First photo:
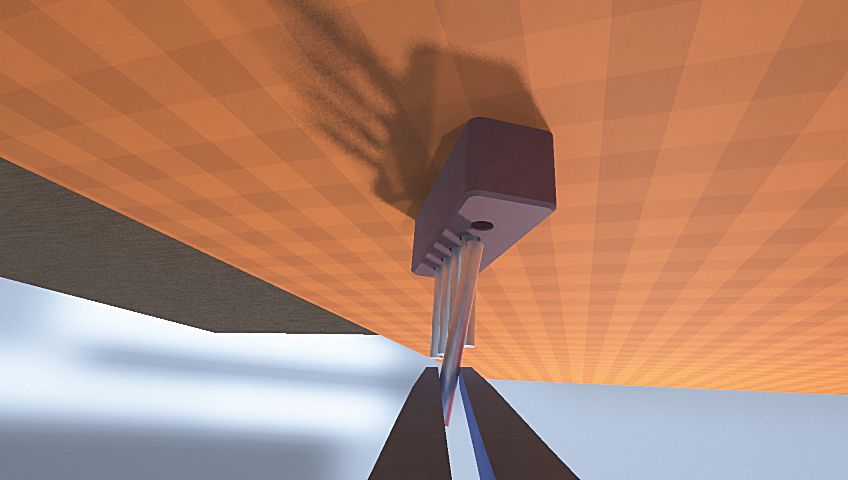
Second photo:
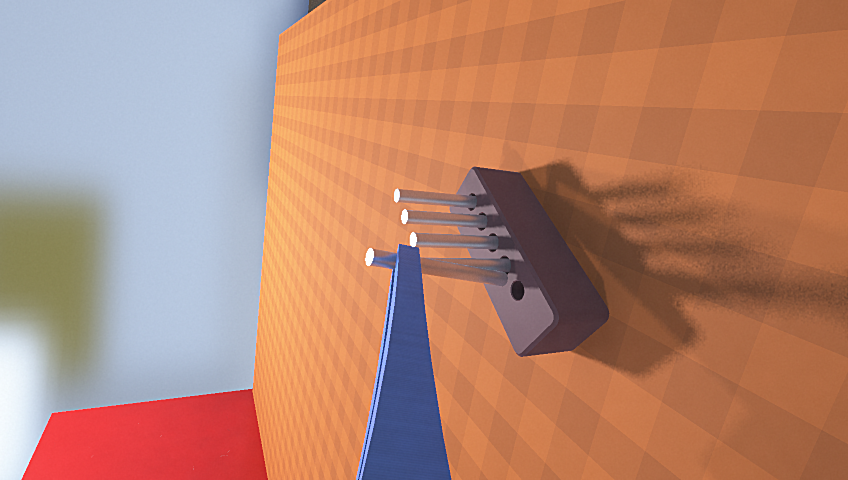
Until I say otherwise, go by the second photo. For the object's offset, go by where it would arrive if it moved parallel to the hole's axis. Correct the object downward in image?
Yes

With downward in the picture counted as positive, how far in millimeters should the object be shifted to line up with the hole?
+4.3 mm

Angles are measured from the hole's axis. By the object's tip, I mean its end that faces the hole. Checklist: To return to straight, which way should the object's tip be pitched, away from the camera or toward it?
The tip should be pitched 5° toward the camera.

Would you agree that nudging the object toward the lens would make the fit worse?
No

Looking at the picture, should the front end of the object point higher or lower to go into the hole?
higher

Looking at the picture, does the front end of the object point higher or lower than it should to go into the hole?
lower
